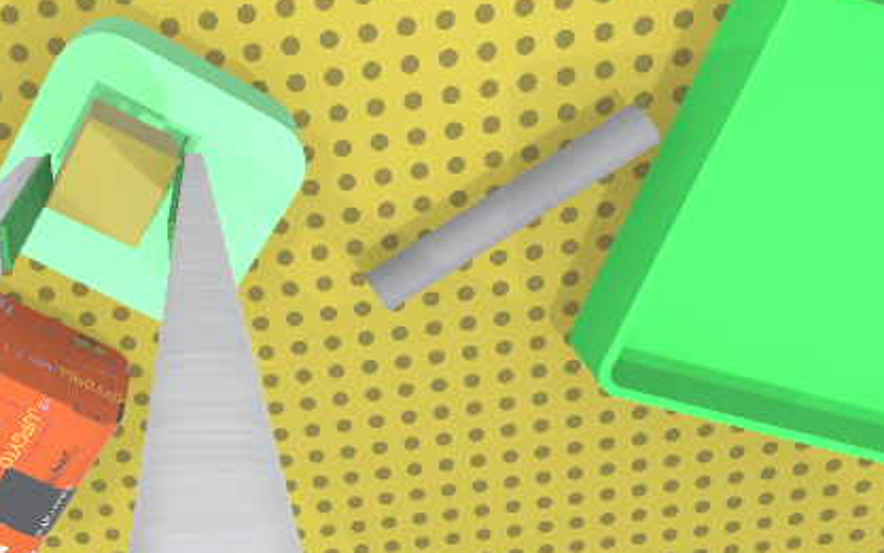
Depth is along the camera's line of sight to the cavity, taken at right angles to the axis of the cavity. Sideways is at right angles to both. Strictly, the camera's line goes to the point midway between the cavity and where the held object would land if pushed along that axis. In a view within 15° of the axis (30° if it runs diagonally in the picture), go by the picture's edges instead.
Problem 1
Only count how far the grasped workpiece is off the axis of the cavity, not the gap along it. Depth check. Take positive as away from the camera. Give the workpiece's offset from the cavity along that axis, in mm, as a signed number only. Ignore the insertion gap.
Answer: -1.0

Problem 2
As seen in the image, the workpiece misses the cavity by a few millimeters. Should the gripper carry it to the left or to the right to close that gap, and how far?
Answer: To the right, 1.6 mm

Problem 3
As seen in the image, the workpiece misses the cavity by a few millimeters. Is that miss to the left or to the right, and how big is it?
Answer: To the left, 1.6 mm

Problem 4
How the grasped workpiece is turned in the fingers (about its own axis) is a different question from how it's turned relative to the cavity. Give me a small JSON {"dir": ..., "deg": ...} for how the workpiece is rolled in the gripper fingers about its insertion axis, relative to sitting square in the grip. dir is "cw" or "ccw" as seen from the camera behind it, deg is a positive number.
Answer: {"dir": "cw", "deg": 29}

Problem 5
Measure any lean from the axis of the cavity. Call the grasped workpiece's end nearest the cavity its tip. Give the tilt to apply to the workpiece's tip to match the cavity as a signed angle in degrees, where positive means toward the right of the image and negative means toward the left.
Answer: +4°

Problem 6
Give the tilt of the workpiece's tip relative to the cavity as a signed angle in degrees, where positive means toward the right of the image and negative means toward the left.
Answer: -4°

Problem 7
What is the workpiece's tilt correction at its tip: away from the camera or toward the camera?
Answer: The tip needs 8° toward the camera.
